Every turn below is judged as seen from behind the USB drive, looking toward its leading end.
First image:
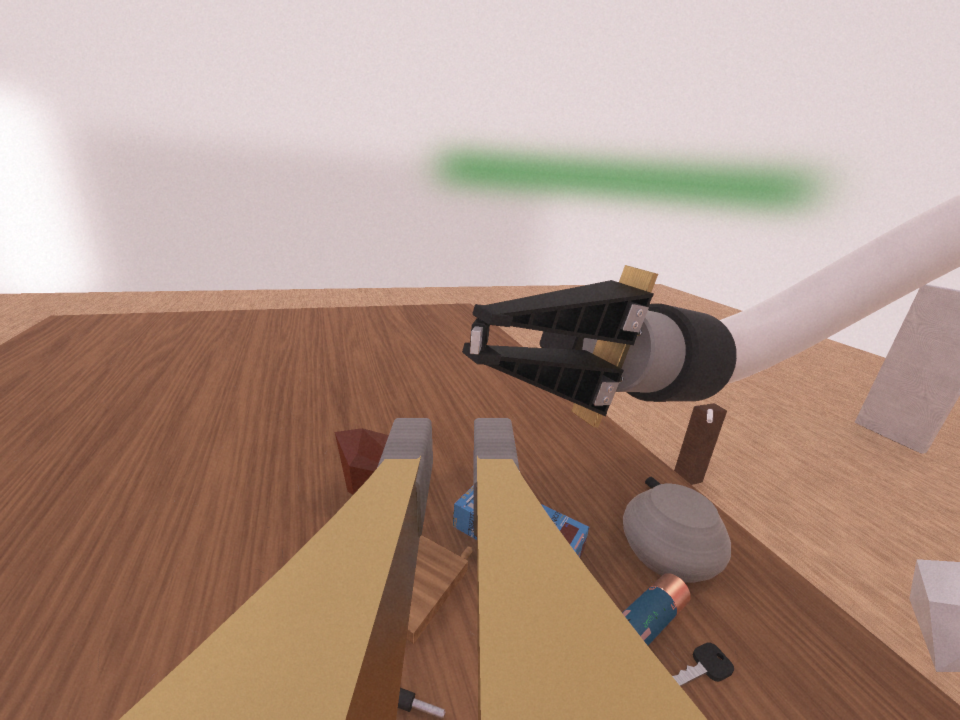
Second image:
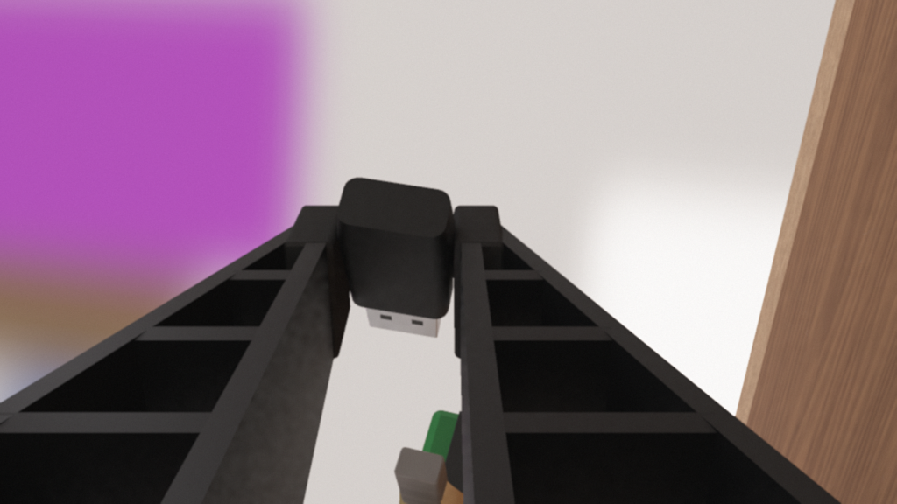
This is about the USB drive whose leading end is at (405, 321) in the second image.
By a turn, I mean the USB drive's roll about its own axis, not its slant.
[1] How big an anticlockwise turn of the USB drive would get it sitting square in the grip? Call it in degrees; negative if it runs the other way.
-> 10.1
